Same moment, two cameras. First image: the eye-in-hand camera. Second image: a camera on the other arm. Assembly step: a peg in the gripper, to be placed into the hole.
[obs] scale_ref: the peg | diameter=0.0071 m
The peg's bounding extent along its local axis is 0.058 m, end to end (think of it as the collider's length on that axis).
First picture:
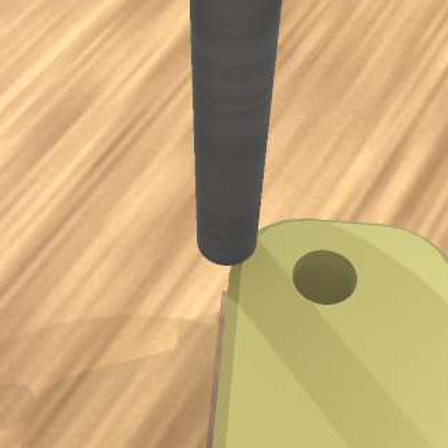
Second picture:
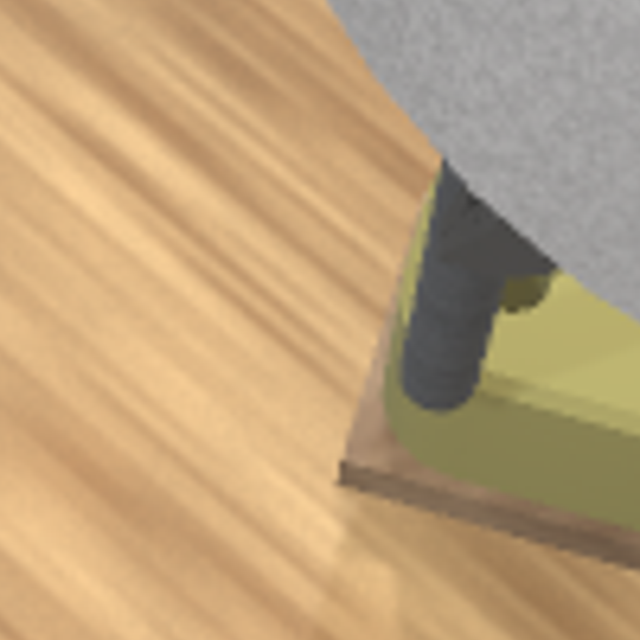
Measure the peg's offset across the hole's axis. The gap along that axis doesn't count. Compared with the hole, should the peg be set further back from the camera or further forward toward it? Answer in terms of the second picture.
Further back
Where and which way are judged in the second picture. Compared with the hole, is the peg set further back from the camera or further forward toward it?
Further forward
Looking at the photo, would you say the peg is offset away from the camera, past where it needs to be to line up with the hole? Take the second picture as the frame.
No
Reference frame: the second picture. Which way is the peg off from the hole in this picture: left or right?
left
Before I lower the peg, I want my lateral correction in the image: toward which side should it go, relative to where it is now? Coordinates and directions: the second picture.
The right.
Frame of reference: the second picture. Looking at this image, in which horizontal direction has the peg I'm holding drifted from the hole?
To the left.
